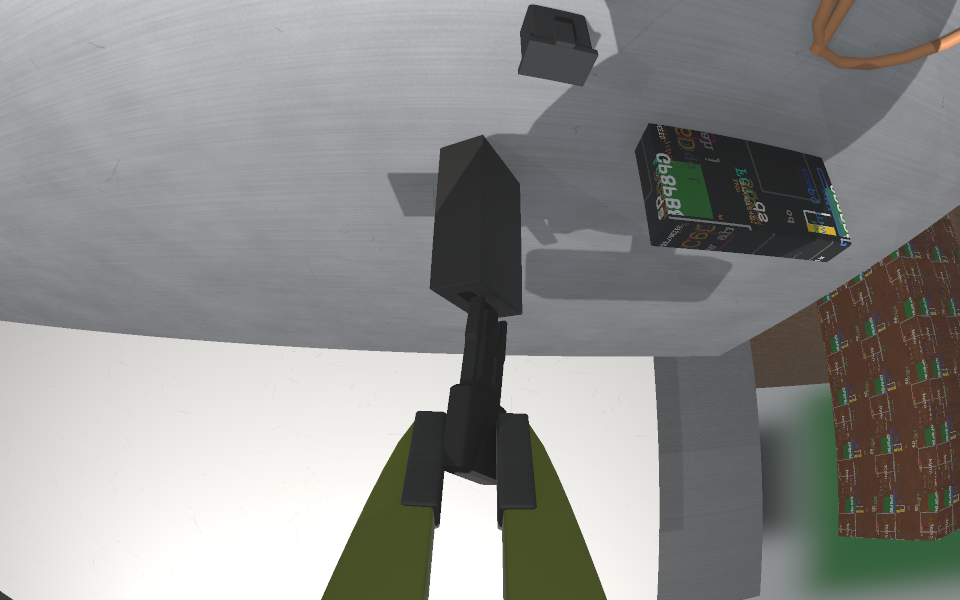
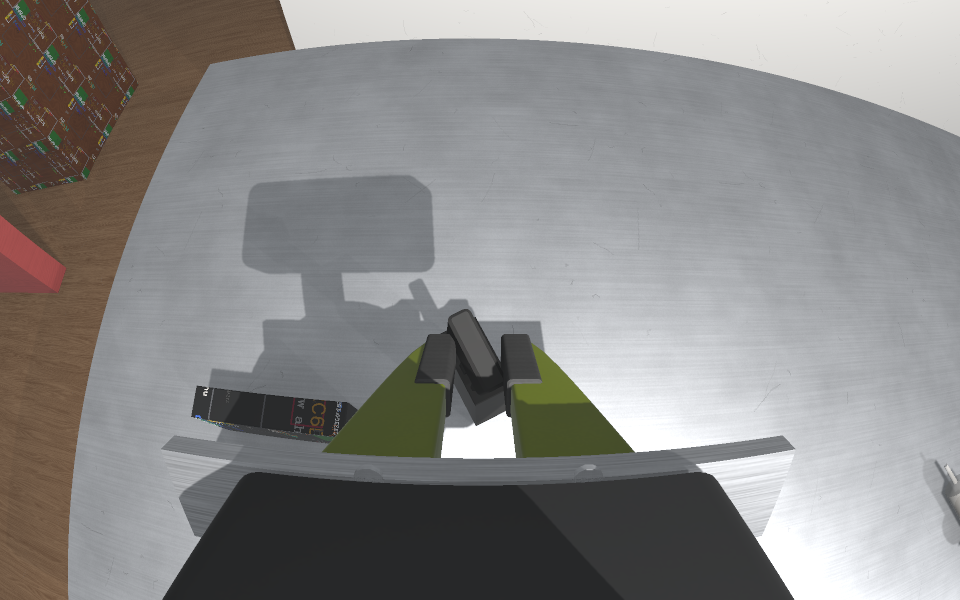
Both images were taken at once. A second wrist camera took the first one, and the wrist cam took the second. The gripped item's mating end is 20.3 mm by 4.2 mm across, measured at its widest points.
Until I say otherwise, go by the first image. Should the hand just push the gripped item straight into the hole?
No. Tilt the gripped item's rear end 5° right and 10° farther from the camera, pivoting on its tip. Shift the gripped item 4 mm left and 5 mm farther from the camera. Then guide it straight in.
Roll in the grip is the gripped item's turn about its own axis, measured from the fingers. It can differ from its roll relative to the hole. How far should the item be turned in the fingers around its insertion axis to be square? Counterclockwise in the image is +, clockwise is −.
-28°
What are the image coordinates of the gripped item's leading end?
(489, 310)
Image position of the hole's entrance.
(479, 303)
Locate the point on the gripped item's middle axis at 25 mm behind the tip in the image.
(481, 385)
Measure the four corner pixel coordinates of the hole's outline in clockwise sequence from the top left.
(455, 293), (470, 291), (499, 312), (486, 314)
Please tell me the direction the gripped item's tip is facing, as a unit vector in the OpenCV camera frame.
[0.10, -0.85, 0.51]
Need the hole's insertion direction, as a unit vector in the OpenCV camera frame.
[0.02, -0.93, 0.36]
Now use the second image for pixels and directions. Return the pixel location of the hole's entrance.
(475, 359)
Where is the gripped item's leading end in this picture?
(466, 368)
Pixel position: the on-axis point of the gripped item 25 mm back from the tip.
(470, 360)
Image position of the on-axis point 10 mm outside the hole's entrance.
(475, 352)
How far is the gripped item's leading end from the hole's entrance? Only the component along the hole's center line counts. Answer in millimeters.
4 mm
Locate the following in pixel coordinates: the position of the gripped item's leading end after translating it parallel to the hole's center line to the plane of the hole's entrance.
(466, 370)
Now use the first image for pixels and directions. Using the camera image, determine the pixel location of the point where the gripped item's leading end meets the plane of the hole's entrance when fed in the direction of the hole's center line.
(490, 298)
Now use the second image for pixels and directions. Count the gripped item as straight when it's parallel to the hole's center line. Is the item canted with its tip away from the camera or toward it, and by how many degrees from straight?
Tip away from the camera, 10°
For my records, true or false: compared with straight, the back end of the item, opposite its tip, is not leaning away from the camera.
True
